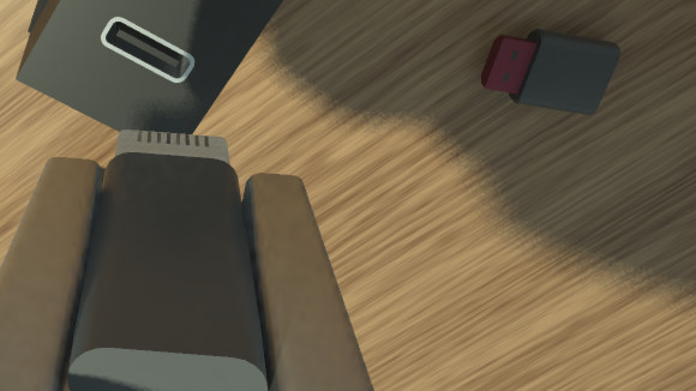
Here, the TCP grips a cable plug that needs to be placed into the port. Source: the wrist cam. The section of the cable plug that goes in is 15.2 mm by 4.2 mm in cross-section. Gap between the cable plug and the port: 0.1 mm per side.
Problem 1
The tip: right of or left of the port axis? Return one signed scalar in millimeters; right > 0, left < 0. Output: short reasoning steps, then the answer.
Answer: Tip at (172, 146), port at (148, 50)
Gap along the axis ≈ 31.1 mm
Pushed straight in, it lands at (163, 60)
Its miss has a component of 14.6 px right
Scale that way ≈ 5.71 px/mm
Offset = 14.6 / 5.71 = 2.6 mm
Answer: 2.6

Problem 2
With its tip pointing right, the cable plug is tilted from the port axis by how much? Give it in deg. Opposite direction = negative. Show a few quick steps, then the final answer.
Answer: Tip at (172, 146)
30 mm back along its center line: (169, 266)
If it were straight, that would be at (185, 281)
The difference has a component of 14.5 px left
At about 9.44 px/mm, that's 14.5 / 9.44 = 1.5 mm
Its back end leans asin(1.5 / 30) = 3° that way, so its tip points right
Answer: 3

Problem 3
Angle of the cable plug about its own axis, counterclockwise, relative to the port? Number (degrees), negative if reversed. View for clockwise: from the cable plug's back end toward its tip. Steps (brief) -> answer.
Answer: Across its tip, its midline runs from (117, 141) to (226, 150)
Matched to the port, that would run from (124, 120) to (218, 171)
So it's rolled about 26° counterclockwise
Answer: 26

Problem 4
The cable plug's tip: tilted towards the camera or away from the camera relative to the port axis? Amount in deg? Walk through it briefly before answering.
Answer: If it were straight, the cable plug would be seen about 29° from end-on
It's seen about 25° from end-on
Its back end leans 29 - 25 = 4° towards the camera, so its tip points away from the camera
Answer: Away, 4°

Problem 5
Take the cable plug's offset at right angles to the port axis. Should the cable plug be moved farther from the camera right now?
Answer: No

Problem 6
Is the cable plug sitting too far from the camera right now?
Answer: Yes
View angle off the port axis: 22°
